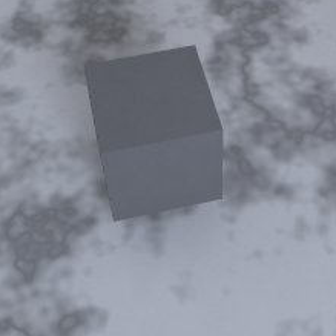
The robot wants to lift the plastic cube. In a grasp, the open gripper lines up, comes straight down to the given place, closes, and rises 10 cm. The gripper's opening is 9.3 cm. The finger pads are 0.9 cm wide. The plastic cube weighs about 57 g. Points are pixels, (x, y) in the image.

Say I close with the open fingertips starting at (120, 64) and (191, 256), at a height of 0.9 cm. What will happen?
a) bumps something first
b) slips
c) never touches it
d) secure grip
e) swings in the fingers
d
